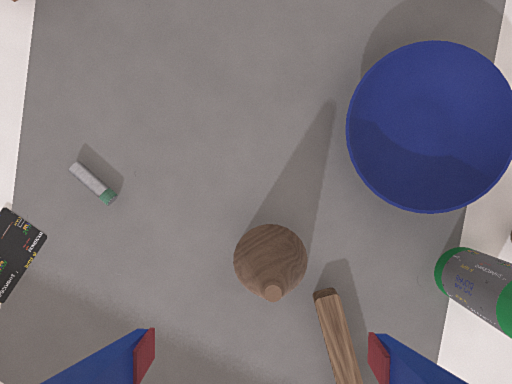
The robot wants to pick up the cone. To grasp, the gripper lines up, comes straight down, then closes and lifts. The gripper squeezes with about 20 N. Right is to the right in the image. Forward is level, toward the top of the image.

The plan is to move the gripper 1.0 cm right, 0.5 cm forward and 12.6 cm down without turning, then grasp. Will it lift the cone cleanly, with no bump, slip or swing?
No.
